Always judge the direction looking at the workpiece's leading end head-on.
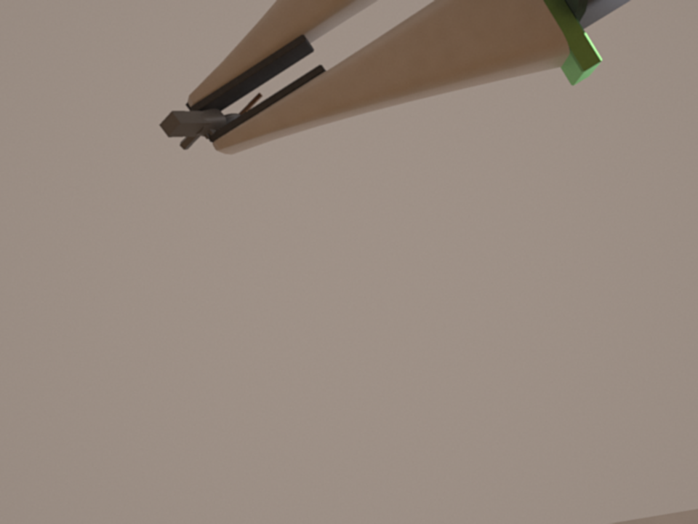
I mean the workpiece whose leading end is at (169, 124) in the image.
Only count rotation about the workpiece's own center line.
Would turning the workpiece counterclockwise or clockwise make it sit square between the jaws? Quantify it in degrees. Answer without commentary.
7° clockwise
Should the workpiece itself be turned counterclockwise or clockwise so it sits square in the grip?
clockwise
